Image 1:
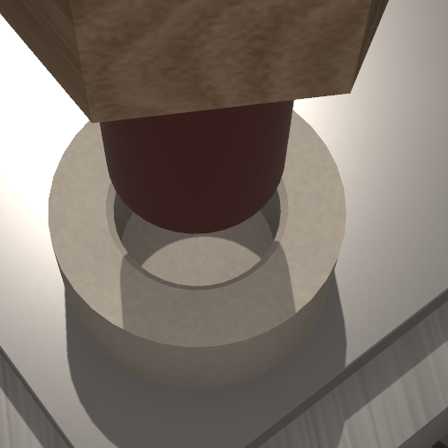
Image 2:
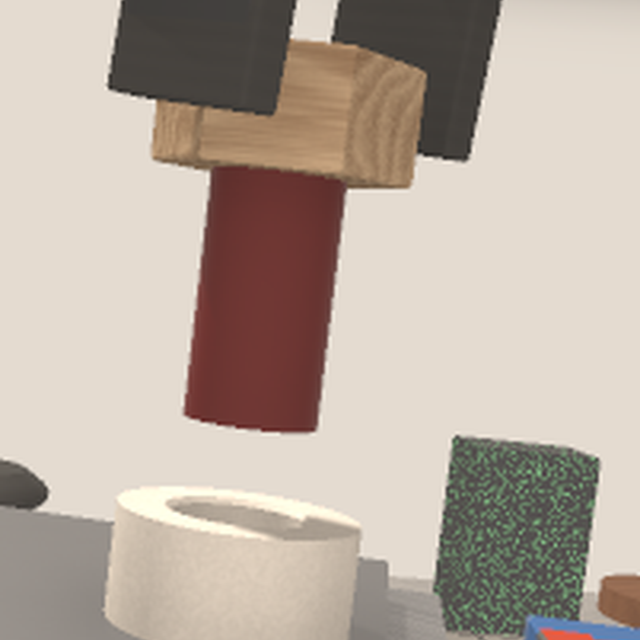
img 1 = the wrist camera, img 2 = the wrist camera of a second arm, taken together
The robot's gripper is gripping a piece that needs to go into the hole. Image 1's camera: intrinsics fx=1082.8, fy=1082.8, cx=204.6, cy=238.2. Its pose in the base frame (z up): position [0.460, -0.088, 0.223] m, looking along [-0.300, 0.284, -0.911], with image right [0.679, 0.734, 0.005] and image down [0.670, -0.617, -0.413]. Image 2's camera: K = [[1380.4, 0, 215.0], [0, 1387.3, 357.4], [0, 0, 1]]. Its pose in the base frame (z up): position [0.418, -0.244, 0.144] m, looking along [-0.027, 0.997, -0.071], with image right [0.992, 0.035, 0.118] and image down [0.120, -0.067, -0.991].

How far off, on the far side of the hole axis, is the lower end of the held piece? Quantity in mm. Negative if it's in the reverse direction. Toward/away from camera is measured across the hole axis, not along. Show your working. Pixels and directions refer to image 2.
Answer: Image 2: lower end at x=250, y=421, hole at x=239, y=511
Image 1: lower end at x=195, y=152, hole at x=197, y=205
Let g be the gap along the axis, d the offset away from image 2's camera, and s the offset to the right in image 2
s ≈ 0.0 mm
In image 2 it looks 12.6 mm out along the axis: 0.98 g + 0.18 d = 12.6
In image 1 it looks -0.1 mm across the axis (right is positive): 0.74 d + 0.67 s = -0.1
Solving: g = 12.9 mm, d = -0.1 mm
=> -0.1

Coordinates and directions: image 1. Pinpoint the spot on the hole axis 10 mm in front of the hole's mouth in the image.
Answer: x=197, y=164

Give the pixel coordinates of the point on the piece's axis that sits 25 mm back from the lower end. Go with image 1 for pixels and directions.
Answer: x=193, y=9

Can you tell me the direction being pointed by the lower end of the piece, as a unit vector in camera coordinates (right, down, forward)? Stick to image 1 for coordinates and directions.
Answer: [0.00, 0.41, 0.91]

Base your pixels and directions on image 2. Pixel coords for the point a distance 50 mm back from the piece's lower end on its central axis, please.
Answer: x=292, y=61

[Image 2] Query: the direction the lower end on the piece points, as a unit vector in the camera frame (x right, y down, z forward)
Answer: [-0.12, 0.99, 0.07]

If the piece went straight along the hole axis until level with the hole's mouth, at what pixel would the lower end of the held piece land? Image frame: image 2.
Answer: x=239, y=511

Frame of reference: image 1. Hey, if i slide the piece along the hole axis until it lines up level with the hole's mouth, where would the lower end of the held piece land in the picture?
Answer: x=196, y=205
